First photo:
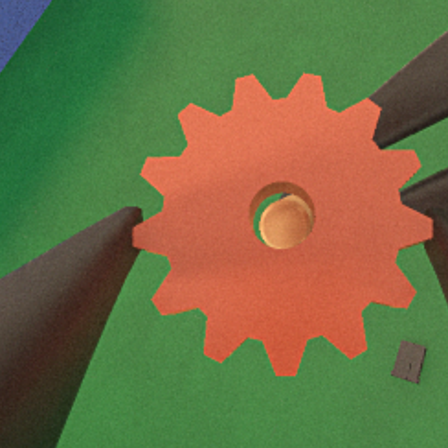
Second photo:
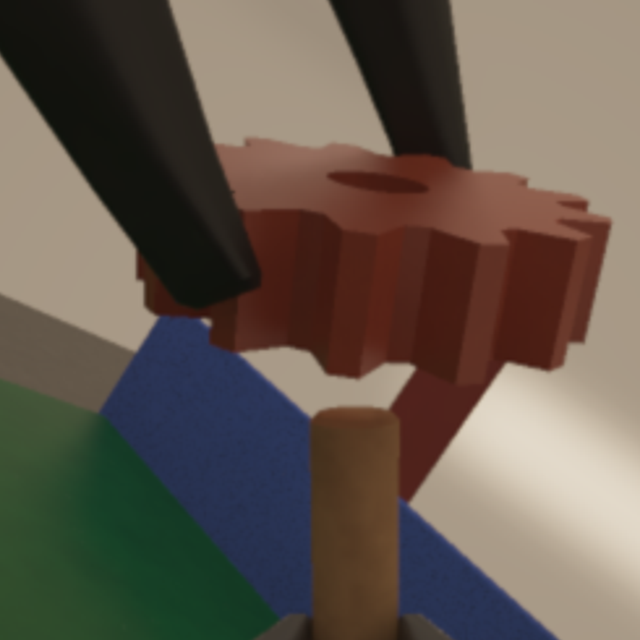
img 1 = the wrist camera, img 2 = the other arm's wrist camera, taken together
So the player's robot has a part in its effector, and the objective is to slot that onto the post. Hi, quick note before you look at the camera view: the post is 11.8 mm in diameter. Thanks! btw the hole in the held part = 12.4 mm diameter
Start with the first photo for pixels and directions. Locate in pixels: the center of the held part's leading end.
x=283, y=223
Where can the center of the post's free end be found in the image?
x=284, y=226
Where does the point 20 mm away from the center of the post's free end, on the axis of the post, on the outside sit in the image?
x=269, y=237
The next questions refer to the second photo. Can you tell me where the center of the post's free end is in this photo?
x=354, y=412
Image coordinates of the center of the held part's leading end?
x=362, y=300
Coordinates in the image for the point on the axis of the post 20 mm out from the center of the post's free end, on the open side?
x=353, y=257
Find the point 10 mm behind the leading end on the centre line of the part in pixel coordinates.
x=373, y=220
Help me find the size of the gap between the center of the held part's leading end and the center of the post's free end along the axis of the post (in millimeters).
14.8 mm
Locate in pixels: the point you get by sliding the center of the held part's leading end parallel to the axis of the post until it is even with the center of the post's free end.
x=363, y=416
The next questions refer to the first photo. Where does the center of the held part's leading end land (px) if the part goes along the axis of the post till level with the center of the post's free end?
x=293, y=216
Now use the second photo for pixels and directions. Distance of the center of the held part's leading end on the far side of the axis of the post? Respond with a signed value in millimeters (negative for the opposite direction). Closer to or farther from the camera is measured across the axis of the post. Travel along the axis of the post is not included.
-2.8
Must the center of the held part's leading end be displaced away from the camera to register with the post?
yes
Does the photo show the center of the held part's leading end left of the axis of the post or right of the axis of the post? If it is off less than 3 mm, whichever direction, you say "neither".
neither
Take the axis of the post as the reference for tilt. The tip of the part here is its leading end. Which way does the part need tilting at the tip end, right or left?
Right
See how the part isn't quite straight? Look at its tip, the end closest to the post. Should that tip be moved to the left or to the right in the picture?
Right
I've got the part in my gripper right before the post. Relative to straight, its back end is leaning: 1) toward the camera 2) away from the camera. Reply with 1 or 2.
1
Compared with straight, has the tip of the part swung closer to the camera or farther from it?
farther
